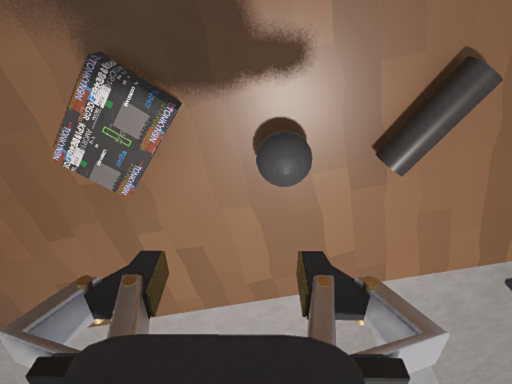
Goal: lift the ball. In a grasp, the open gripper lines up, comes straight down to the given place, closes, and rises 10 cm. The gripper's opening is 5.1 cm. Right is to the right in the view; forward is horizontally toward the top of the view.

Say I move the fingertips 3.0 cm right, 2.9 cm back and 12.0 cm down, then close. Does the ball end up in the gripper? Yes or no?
No
